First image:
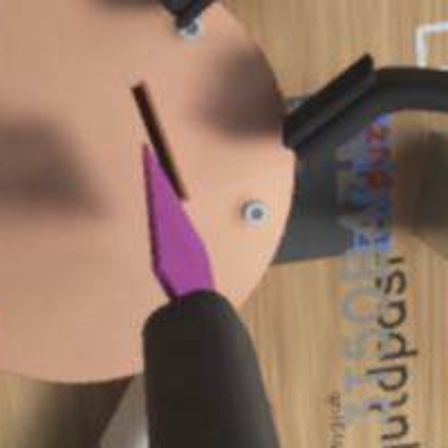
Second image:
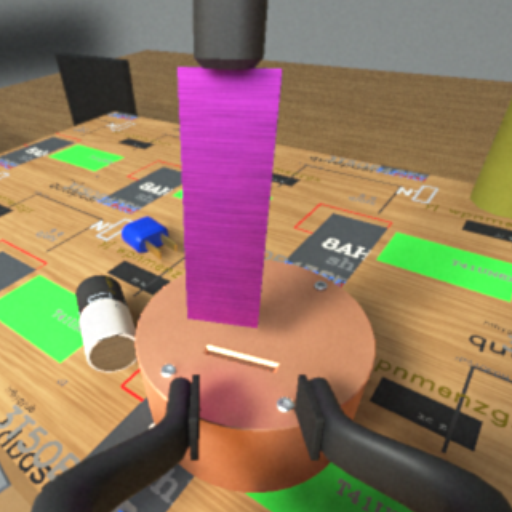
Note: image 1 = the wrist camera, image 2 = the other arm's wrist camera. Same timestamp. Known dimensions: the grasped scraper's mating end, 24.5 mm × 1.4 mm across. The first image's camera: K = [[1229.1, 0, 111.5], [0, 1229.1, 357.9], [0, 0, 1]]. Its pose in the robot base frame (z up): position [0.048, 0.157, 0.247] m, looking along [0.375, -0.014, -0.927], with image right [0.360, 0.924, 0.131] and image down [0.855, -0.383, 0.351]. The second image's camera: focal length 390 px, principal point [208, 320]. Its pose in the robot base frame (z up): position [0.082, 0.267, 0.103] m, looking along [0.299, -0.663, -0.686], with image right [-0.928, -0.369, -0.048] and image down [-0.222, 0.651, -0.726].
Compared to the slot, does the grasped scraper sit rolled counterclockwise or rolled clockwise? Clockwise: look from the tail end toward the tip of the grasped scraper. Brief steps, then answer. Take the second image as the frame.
Across its tip, its midline runs from [187, 318] to [257, 327]
Matched to the slot, that would run from [189, 315] to [256, 331]
So it's rolled about 9° counterclockwise
=> counterclockwise
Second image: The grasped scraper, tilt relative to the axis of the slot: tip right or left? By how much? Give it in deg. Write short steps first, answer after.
Tip at [222, 322]
50 mm back along its center line: [226, 171]
If it were straight, that would be at [217, 181]
The difference has a component of 8.3 px right
At about 3.84 px/mm, that's 8.3 / 3.84 = 2.2 mm
Its tail end leans asin(2.2 / 50) = 3° that way, so its tip points left
=> left, 3°
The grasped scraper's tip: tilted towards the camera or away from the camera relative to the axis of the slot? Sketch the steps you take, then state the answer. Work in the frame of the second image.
If it were straight, the grasped scraper would be seen about 46° from end-on
It's seen about 54° from end-on
Its tail end leans 54 - 46 = 8° away from the camera, so its tip points towards the camera
=> towards
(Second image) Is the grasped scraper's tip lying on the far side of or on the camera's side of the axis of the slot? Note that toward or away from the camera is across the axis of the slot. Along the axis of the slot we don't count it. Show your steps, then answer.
The second image: tip at [222, 322], slot at [240, 358]
The first image: tip at [173, 194], slot at [158, 144]
Let g be the gap along the axis, d the offset away from the second image's camera, and s the offset to the right in the second image
s ≈ -6.2 mm
In the second image it looks 12.0 mm out along the axis: 0.65 g + 0.76 d + 0.03 s = 12.0
In the first image it looks -4.2 mm across the axis (right is positive): -1.0 d + 0.01 s = -4.2
Solving: g = 13.9 mm, d = 4.1 mm
=> far side
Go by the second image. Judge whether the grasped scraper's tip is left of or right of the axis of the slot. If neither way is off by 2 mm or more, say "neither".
left
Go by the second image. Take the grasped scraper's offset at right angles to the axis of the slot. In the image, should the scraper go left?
No
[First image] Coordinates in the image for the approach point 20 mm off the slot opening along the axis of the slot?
[175, 164]
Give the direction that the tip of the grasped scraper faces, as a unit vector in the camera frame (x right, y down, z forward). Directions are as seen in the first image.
[0.00, -0.41, 0.91]
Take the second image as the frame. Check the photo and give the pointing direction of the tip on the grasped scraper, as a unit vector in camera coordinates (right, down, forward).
[0.00, 0.81, 0.58]
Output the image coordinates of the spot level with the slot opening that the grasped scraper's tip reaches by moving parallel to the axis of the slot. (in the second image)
[222, 350]
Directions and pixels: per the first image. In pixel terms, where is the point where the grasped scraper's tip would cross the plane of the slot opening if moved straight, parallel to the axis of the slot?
[162, 179]
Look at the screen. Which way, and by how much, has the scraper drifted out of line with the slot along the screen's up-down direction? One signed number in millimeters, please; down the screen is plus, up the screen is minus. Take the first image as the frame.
+7.4 mm
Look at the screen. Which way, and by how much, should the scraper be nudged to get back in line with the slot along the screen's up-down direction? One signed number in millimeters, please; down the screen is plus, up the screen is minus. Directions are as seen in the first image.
-7.4 mm
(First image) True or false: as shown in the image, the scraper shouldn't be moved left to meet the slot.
False
